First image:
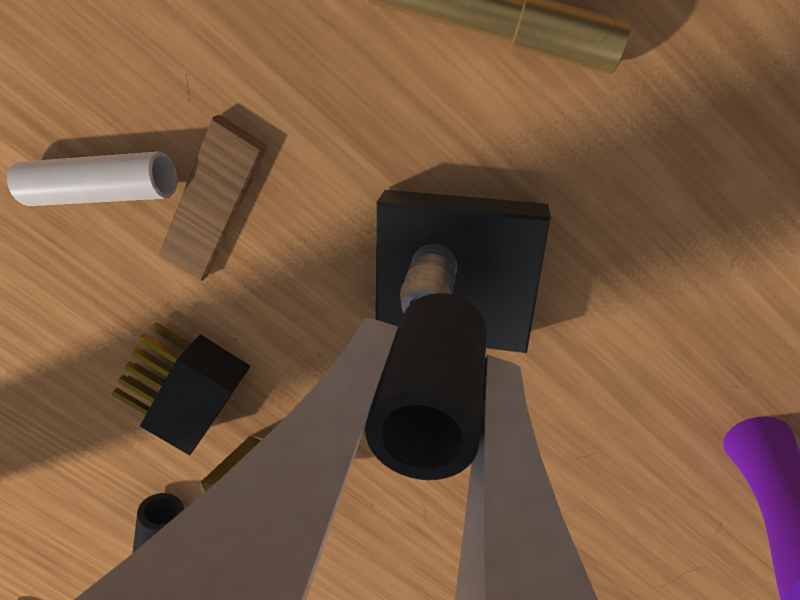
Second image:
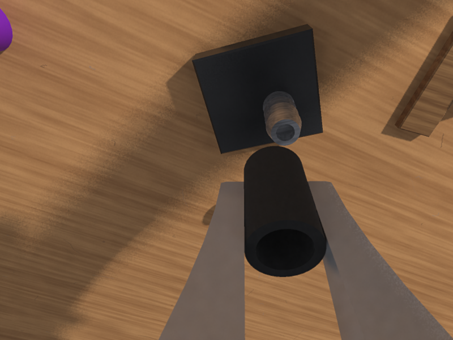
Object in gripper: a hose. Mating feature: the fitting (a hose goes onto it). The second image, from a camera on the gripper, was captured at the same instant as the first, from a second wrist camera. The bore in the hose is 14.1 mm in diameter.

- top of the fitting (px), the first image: [422, 307]
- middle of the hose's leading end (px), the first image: [442, 331]
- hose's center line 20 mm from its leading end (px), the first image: [432, 385]
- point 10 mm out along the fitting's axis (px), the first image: [416, 327]
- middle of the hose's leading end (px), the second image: [273, 171]
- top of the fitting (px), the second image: [285, 132]
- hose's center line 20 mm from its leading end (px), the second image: [278, 210]
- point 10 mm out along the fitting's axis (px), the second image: [288, 145]
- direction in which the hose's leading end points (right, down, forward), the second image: [0.03, -0.56, 0.83]
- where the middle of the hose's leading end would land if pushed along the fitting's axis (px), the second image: [269, 146]
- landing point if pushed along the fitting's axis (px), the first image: [450, 295]
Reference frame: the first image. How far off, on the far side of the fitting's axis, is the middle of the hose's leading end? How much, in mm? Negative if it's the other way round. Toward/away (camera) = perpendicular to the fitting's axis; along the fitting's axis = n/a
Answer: -5
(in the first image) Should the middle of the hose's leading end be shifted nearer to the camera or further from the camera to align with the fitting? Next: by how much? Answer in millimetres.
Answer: 5 mm further
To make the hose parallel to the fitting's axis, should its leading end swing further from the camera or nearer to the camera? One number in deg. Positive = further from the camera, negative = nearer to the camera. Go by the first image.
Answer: 0
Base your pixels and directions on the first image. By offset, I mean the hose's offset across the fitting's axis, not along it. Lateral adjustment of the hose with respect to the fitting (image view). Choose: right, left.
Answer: Left
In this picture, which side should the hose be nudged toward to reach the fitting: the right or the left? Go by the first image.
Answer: It should be nudged toward the left.
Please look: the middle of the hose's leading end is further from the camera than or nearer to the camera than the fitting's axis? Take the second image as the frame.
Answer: further
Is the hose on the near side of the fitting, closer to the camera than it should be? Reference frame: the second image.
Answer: No
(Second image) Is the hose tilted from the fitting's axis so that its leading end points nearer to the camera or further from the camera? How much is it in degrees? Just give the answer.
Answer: 0 degrees
